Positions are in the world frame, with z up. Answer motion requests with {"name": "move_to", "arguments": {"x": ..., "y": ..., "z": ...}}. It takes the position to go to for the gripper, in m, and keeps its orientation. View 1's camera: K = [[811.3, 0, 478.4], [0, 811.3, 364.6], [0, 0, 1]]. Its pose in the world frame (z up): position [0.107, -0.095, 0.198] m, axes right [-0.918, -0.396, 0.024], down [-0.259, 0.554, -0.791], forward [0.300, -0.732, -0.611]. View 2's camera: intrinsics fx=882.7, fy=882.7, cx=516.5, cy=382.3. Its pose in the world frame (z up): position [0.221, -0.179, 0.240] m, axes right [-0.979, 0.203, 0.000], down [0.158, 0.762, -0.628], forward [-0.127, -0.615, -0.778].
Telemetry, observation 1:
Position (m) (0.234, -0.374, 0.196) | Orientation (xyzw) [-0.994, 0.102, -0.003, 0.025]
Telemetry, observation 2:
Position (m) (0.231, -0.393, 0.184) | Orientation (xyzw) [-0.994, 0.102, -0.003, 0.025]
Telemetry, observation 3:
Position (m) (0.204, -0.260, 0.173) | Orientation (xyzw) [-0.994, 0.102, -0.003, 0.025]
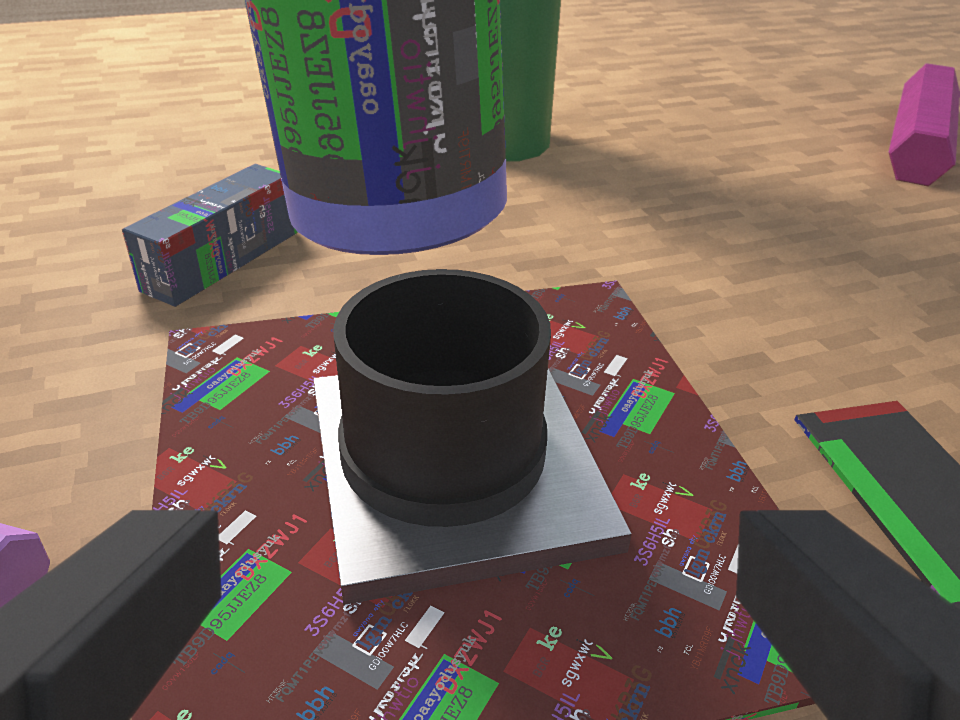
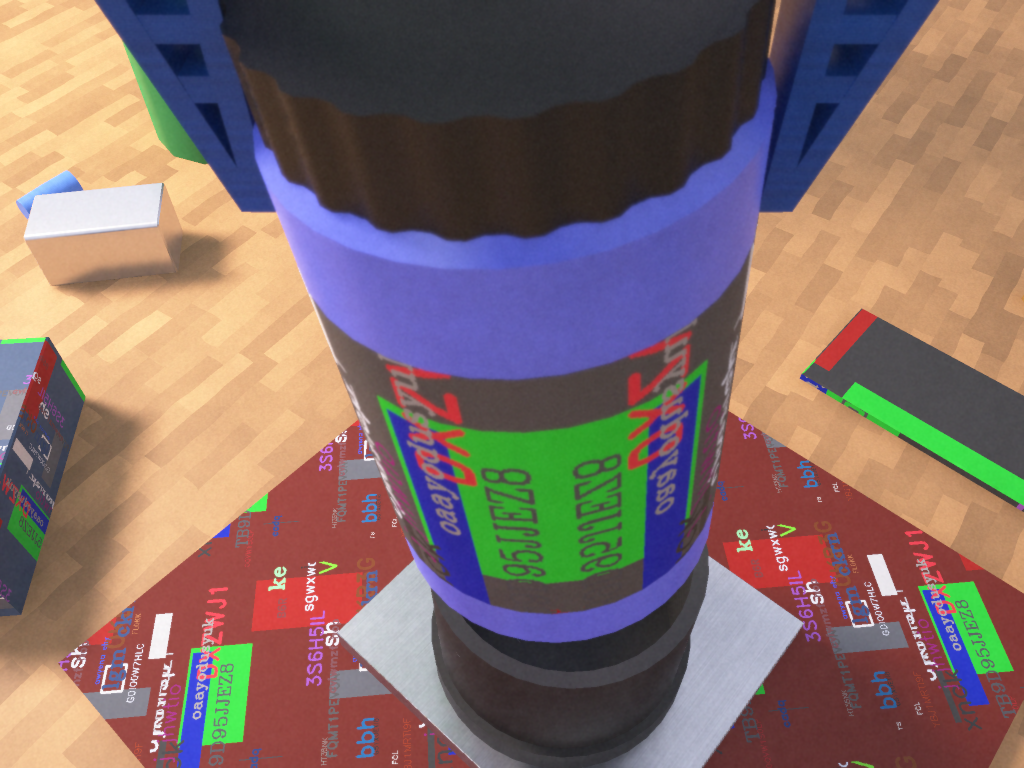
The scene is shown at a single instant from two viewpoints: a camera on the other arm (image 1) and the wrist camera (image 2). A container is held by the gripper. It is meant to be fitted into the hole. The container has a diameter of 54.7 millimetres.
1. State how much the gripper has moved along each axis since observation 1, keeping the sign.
(-0.030, 0.114, -0.023)
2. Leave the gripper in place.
{"name": "move_to", "arguments": {"x": 0.204, "y": -0.260, "z": 0.173}}
